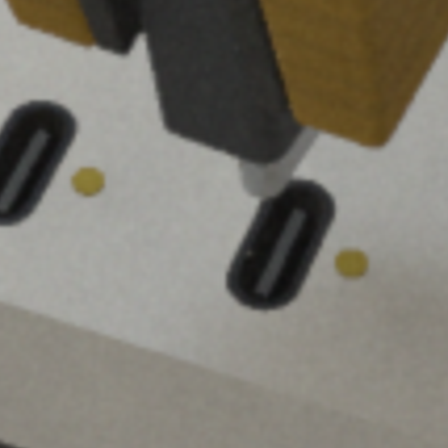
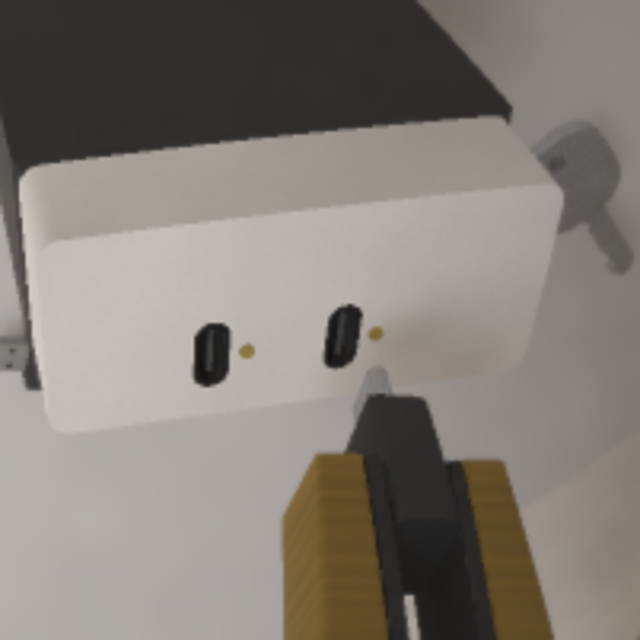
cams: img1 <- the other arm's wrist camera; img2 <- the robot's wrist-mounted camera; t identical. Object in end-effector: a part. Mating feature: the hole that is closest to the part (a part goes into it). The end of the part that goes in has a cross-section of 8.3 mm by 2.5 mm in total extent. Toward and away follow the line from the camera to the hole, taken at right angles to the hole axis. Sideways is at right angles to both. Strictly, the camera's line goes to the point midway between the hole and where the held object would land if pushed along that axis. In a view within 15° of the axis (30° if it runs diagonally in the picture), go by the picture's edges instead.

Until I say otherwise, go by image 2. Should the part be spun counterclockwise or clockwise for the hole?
Counterclockwise

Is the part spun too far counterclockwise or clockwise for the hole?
Clockwise

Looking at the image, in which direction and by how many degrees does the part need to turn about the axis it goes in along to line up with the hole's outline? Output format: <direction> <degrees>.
counterclockwise 8

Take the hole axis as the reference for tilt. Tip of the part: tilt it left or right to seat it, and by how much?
Left by 7°

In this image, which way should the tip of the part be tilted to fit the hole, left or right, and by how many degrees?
Left, 7 degrees

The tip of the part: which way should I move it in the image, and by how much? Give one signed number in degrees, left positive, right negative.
7°
